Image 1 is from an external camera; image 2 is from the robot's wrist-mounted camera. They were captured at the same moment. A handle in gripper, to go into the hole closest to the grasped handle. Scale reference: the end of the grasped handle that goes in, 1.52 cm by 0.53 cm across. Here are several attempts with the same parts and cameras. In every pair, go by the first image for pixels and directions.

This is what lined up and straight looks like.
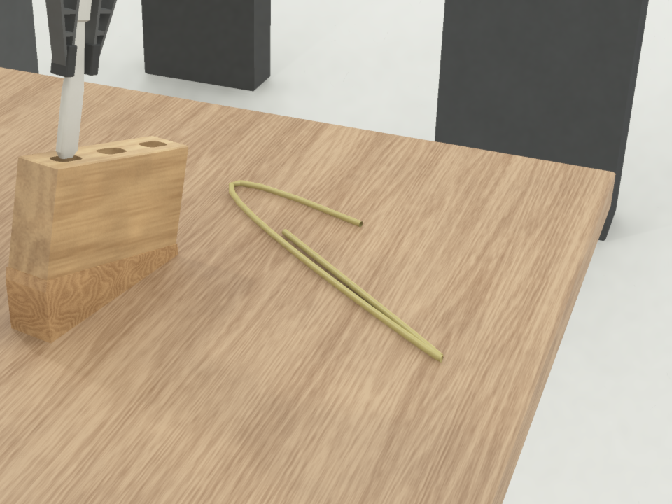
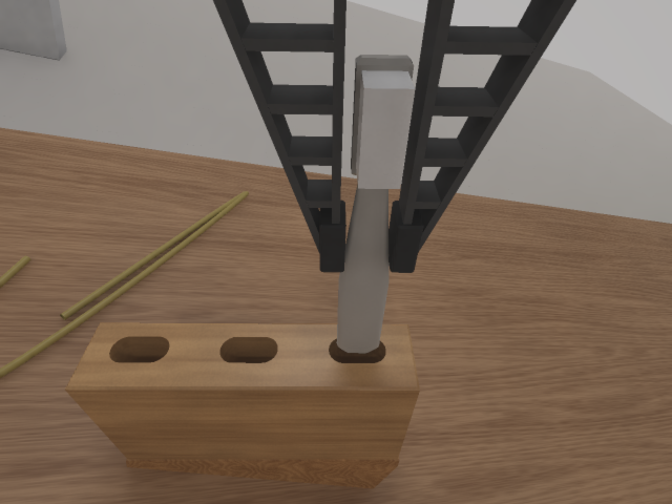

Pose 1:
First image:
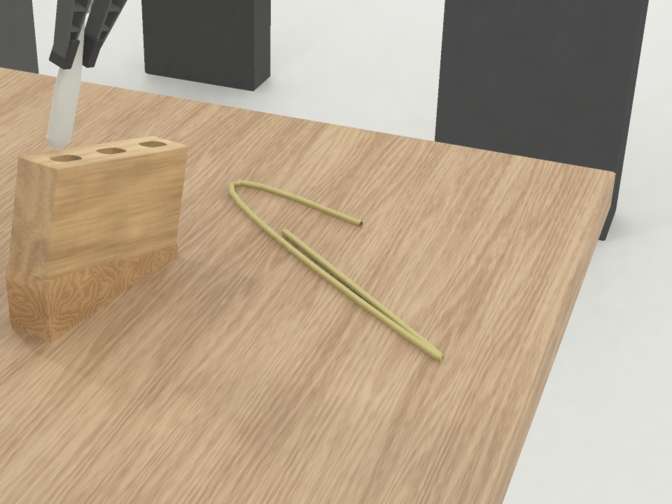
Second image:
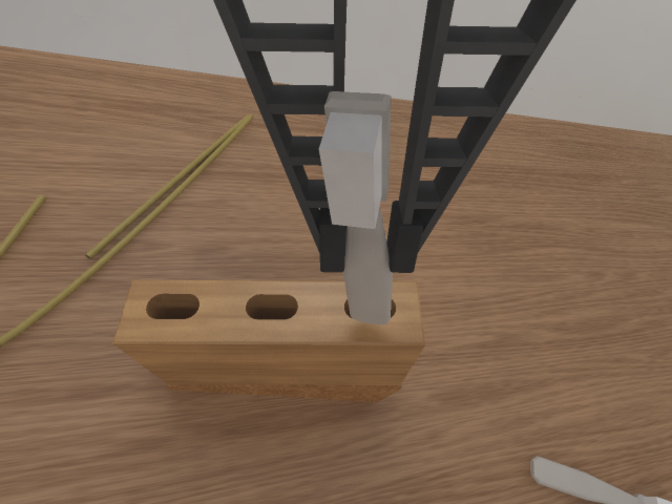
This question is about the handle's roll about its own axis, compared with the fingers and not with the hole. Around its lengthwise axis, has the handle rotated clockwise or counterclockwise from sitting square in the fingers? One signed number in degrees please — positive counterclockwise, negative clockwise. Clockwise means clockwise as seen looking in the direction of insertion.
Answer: -12
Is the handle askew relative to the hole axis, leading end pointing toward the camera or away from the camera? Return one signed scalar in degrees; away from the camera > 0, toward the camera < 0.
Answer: -5
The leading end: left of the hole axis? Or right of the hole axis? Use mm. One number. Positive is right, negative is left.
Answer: -5
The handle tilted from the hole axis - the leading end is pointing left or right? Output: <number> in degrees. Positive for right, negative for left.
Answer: -4
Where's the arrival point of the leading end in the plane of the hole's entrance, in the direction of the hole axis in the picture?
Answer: (56, 155)
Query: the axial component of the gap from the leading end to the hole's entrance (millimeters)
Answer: 4

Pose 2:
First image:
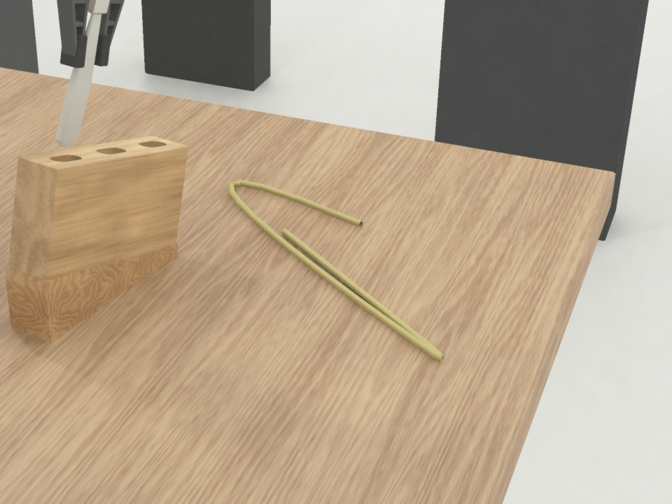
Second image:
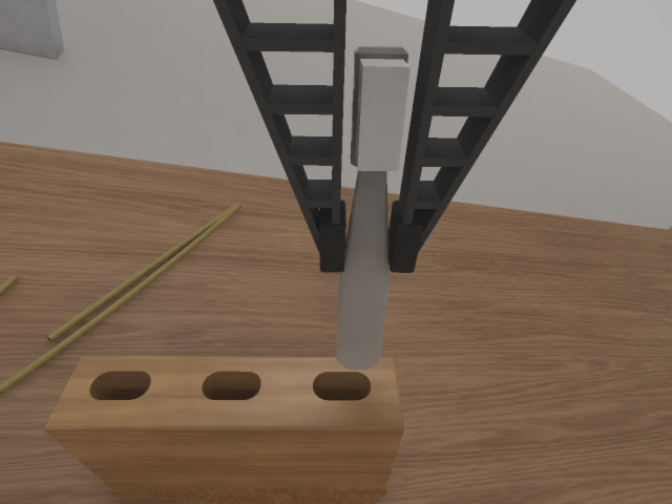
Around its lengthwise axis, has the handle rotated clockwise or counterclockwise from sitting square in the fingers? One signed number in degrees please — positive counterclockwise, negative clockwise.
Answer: 0
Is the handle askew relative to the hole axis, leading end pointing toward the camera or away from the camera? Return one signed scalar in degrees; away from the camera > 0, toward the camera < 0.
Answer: +6
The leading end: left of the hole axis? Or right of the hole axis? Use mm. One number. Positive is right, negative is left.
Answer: -1
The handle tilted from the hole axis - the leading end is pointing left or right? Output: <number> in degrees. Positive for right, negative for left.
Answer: -7
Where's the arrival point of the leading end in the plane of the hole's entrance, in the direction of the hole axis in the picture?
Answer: (63, 160)
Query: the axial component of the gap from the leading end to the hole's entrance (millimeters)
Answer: 8

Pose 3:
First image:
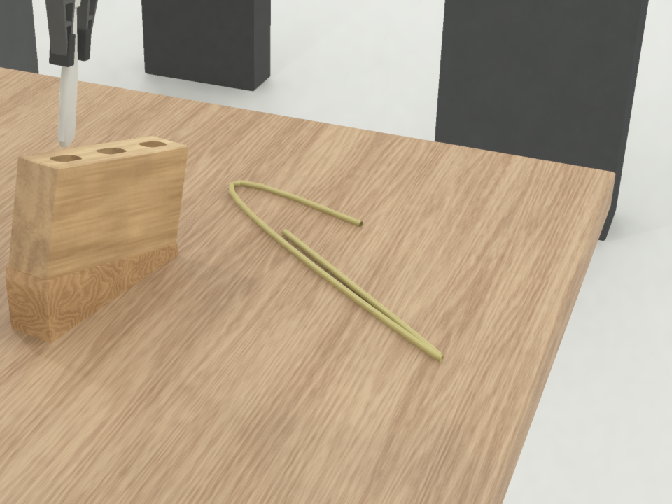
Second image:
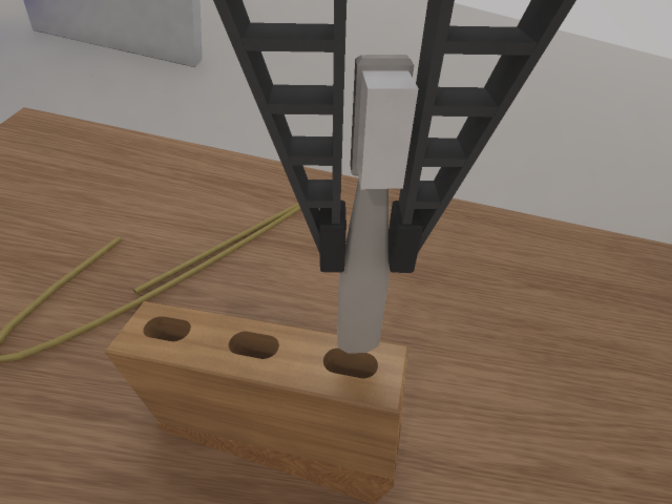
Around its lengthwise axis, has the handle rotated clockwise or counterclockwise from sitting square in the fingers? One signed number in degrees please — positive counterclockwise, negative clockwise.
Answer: +3
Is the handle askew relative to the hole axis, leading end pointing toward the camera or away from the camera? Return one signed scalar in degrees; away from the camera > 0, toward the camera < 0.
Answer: +3
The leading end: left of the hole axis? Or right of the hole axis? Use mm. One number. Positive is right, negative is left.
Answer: -1
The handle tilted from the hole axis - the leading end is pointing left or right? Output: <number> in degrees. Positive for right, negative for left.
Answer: +3
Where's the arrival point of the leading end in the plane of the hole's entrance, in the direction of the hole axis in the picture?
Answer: (64, 159)
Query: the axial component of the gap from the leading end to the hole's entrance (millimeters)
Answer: 8
